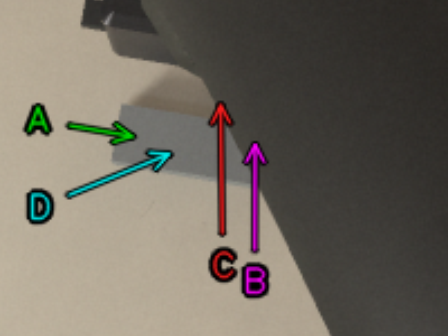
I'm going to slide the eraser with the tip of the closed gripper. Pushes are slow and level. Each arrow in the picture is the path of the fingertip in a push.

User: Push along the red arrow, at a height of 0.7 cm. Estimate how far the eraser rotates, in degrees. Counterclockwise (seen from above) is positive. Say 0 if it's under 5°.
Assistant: 50
